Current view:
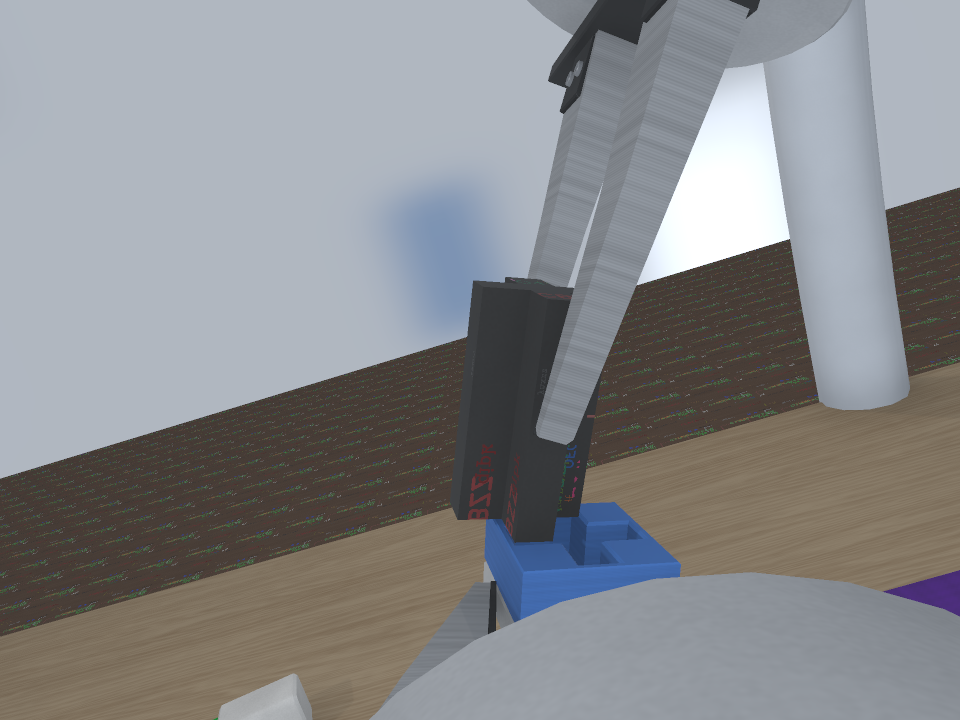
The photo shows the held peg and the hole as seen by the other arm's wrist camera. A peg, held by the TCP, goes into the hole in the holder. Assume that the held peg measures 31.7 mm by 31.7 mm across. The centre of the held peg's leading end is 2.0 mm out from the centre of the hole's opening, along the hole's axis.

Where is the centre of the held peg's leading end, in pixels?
(514, 509)
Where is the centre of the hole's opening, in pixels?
(575, 532)
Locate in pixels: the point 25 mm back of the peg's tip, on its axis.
(526, 417)
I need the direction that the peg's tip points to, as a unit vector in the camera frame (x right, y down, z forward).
[-0.11, 0.96, 0.25]
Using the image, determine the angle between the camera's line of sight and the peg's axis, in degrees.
63
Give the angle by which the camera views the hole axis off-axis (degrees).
67
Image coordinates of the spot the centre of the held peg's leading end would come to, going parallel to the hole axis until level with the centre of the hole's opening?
(513, 516)
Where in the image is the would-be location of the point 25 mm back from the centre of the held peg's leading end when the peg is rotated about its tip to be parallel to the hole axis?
(519, 414)
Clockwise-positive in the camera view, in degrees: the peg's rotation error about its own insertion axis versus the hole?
-3°
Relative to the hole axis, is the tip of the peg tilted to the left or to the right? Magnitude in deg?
4° left
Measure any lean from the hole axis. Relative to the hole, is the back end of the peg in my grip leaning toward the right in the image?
Yes
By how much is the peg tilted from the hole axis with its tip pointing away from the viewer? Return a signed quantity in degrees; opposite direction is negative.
5
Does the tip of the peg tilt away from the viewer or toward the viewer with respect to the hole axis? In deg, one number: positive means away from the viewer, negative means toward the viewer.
5
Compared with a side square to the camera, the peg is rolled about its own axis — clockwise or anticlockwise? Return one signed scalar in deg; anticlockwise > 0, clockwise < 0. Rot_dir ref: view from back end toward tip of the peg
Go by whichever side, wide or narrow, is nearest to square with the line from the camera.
21
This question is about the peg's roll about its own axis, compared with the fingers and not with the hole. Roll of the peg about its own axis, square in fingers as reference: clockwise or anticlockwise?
anticlockwise
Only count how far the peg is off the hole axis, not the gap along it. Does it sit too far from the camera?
Yes.
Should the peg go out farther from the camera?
No
